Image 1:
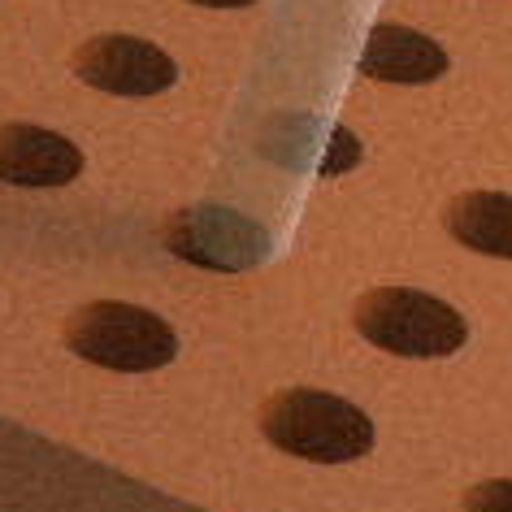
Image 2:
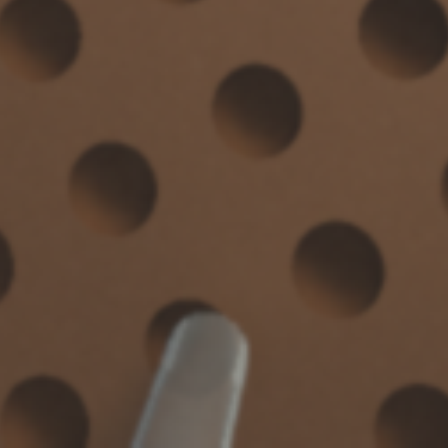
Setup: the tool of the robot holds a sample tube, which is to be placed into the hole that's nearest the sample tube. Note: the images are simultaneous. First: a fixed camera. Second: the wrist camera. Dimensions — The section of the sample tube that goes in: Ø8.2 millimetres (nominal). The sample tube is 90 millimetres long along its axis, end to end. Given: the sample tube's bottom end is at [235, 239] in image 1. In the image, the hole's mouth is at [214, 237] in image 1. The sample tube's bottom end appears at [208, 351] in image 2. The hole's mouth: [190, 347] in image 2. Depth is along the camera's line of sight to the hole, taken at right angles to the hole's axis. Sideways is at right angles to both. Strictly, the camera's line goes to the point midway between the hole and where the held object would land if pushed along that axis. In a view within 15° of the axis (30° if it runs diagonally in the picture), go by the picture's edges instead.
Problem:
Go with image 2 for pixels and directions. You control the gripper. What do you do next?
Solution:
Swing the sample tube's back end 4.6 degrees to the left and 4.8 degrees further from the camera, pivoting on its tip. Shift the sample tube 2 mm to the left and 1 mm further from the camera. Then slide it straight in.
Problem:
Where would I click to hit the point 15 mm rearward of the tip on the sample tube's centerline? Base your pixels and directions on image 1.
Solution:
[284, 105]
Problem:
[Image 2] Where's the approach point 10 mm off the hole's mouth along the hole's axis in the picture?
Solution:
[163, 398]
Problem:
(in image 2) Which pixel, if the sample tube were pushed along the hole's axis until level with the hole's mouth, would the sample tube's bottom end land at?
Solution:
[211, 345]
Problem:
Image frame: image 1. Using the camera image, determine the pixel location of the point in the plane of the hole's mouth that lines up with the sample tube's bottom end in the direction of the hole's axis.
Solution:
[232, 251]
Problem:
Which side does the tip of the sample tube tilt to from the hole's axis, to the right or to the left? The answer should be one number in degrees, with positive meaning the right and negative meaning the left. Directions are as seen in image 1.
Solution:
-5.8
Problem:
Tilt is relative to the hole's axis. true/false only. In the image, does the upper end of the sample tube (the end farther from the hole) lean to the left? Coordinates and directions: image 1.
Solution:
false
